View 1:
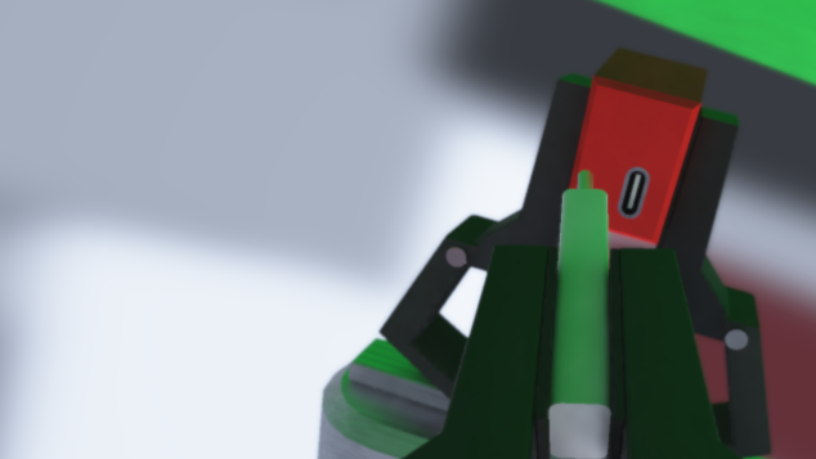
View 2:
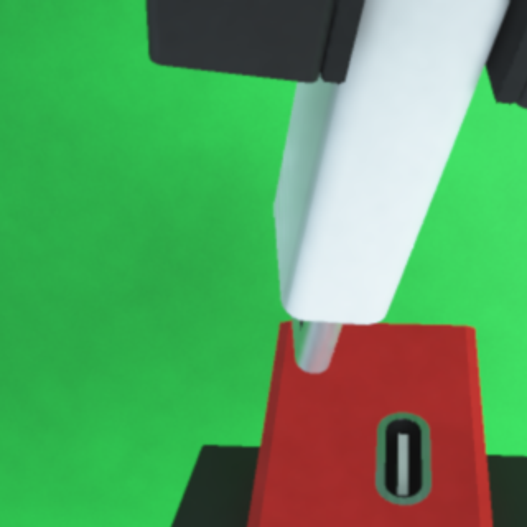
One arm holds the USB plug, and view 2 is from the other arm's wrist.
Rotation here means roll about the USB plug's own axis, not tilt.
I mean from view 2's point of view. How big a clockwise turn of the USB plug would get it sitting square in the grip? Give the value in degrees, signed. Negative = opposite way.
0.0
